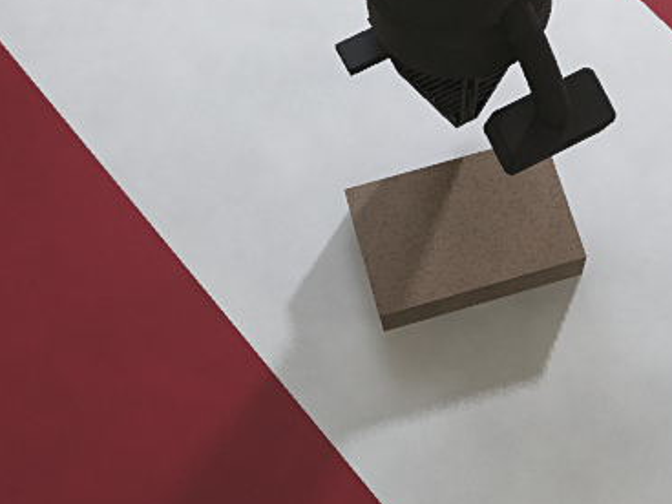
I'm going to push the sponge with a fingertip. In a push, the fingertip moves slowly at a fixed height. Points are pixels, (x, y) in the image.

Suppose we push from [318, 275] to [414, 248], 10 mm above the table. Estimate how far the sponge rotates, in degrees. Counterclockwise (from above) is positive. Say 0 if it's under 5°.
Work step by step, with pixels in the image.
In the image, it goes mostly right.
The center of mass is at [464, 232].
The push's line passes through the center of mass.
Pushing right, through the center of mass, slides it with almost no turn.
Answer: 0
